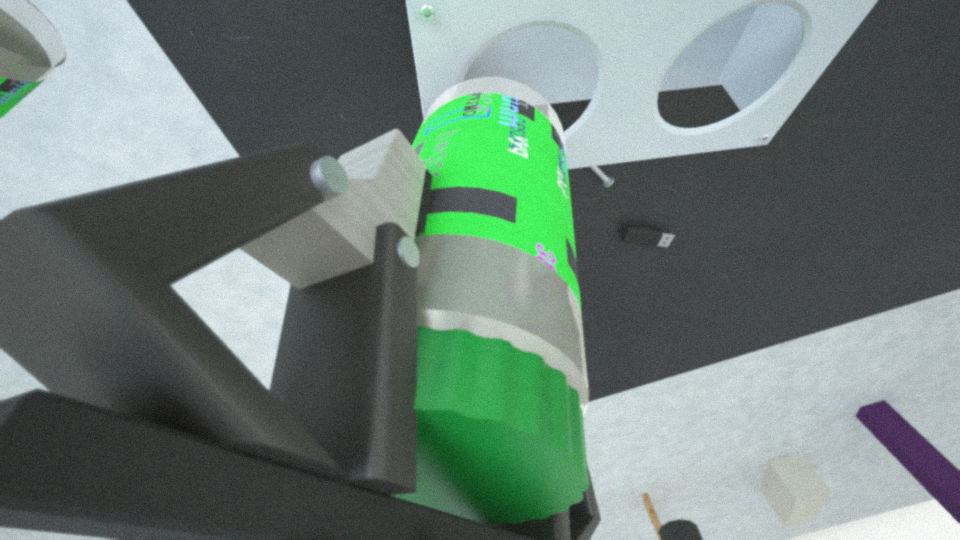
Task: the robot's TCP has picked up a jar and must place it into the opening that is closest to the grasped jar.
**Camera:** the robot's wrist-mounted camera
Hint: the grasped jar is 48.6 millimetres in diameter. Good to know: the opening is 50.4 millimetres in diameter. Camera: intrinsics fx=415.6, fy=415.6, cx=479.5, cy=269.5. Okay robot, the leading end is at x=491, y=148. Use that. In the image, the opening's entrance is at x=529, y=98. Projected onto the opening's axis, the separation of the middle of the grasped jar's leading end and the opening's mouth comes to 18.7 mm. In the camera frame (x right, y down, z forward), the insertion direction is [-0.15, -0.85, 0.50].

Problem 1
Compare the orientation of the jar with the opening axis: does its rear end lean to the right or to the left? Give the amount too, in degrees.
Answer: 9° left
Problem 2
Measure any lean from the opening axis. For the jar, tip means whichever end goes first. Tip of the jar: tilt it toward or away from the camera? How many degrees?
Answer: Toward, 19°
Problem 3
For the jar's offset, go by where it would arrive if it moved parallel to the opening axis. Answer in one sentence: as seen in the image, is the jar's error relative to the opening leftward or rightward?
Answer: Its error is leftward.
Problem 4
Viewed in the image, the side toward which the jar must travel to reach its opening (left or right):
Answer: Right
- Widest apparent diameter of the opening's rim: 148 px
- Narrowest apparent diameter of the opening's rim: 115 px
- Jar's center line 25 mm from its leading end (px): x=485, y=189
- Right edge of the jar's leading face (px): x=557, y=132
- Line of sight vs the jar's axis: 28°
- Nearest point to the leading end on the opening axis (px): x=541, y=134
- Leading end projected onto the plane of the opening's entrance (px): x=483, y=112
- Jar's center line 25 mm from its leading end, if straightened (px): x=505, y=206
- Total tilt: 21°
